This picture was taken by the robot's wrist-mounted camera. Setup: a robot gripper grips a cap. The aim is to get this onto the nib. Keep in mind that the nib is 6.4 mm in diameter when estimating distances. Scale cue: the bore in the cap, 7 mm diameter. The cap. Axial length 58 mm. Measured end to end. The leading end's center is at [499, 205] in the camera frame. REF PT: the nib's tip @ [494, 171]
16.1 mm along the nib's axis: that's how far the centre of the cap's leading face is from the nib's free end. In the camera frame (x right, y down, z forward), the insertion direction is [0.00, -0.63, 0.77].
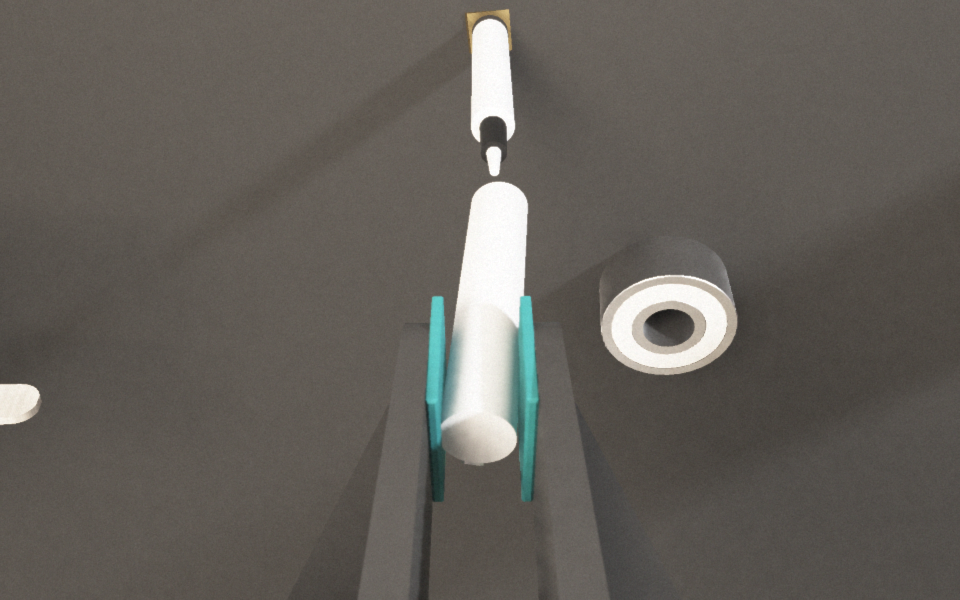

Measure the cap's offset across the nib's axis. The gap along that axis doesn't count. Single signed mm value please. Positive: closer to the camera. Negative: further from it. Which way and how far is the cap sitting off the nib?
2.1
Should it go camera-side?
No.
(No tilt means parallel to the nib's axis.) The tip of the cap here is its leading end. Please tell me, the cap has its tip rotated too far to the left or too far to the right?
Too far to the right.
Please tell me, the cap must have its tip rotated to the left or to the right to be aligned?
To the left.
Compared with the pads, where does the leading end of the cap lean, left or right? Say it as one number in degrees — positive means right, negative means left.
4
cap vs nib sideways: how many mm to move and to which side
0.8 mm, left
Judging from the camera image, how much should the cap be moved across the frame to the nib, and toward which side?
0.8 mm toward the left
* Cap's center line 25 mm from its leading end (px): [491, 287]
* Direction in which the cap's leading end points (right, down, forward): [0.07, -0.64, 0.77]
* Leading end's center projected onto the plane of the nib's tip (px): [497, 162]
